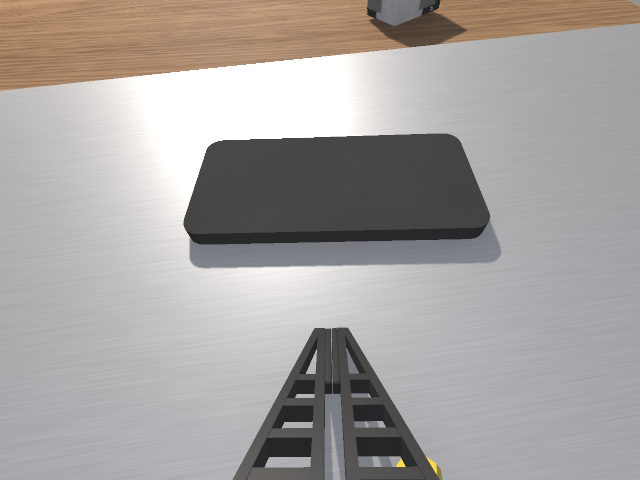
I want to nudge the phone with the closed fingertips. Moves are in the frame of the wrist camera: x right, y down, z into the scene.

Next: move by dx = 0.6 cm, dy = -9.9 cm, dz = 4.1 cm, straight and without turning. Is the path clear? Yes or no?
Yes
